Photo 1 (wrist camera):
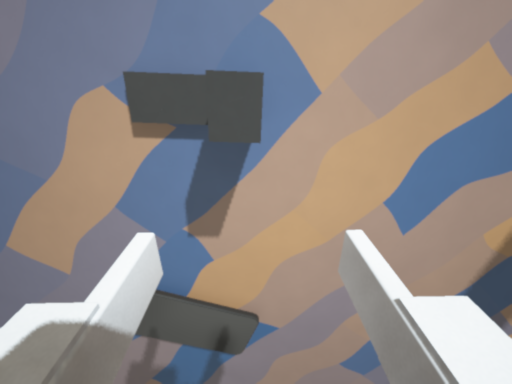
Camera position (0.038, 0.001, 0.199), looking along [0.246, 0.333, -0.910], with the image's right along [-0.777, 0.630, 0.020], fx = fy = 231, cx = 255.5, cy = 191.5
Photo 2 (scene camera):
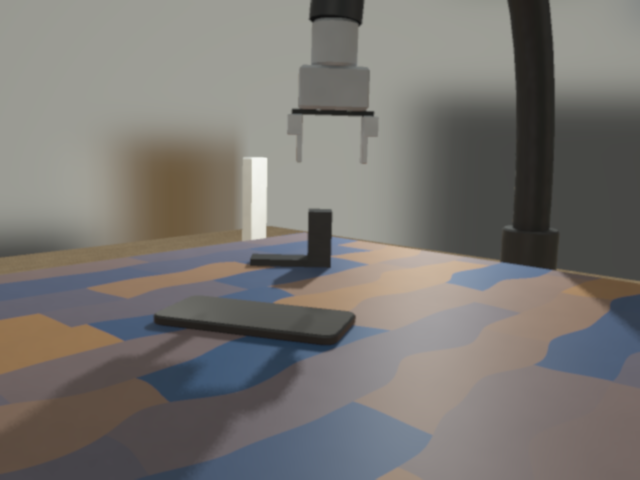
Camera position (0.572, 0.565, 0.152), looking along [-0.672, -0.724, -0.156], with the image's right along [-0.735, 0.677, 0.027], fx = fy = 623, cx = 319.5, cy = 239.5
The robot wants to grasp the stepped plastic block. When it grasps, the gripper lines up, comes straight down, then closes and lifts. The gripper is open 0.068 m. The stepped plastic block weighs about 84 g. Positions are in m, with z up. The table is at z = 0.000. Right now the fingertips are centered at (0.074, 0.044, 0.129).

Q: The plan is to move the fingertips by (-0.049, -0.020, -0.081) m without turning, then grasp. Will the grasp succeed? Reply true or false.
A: false

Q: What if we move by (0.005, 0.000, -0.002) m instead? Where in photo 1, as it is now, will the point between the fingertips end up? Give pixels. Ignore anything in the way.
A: (240, 255)

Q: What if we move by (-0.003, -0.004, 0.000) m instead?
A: (249, 241)

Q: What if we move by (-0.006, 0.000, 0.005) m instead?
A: (264, 251)

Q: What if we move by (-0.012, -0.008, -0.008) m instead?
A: (261, 207)

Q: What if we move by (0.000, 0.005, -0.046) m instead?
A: (256, 204)

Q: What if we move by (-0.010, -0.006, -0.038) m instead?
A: (257, 186)

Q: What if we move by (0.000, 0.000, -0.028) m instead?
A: (250, 214)
